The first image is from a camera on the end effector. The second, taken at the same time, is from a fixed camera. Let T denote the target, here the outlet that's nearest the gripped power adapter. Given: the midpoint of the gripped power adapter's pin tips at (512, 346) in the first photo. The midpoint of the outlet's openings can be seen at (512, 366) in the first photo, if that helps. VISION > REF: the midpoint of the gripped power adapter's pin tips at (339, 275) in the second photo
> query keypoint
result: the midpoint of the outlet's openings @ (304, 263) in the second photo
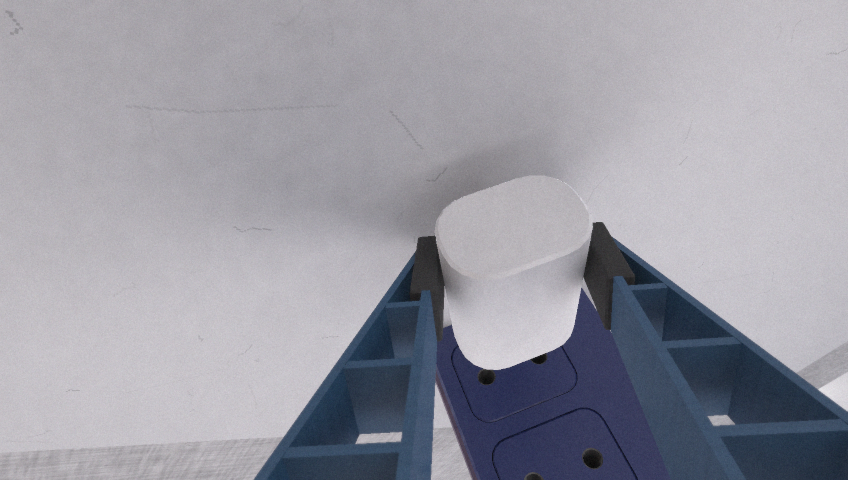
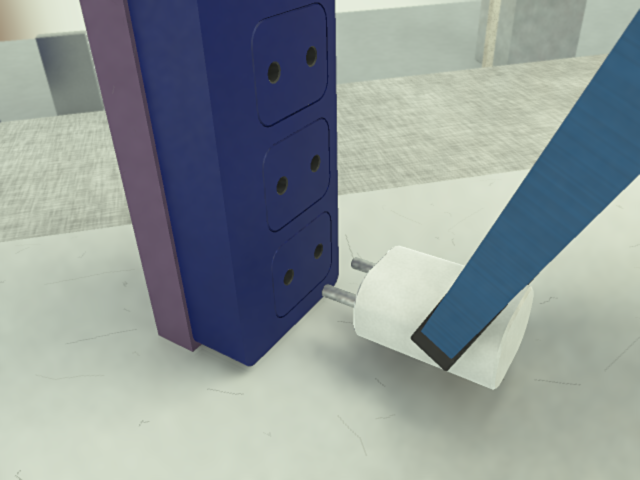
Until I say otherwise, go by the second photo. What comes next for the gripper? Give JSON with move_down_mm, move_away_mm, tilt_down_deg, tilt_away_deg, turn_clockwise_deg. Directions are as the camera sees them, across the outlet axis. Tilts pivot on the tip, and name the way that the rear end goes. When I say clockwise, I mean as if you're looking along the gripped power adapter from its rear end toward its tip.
{"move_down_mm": 0.1, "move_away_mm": 0.1, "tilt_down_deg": 0, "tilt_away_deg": 0, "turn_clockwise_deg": 0}
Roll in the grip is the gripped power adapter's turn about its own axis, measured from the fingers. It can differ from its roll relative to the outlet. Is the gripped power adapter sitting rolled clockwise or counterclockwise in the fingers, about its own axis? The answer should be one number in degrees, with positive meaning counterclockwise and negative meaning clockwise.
19
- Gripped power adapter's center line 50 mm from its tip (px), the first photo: (512, 251)
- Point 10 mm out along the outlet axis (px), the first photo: (512, 353)
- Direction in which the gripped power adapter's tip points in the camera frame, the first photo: [0.11, 0.62, 0.78]
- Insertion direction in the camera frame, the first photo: [0.12, 0.61, 0.78]
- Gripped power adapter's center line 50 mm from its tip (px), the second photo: (478, 324)
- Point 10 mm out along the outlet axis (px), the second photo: (327, 272)
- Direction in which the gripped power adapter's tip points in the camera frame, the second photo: [-0.84, -0.27, 0.48]
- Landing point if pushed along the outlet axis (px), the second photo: (304, 263)
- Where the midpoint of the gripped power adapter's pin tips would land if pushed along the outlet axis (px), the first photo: (512, 366)
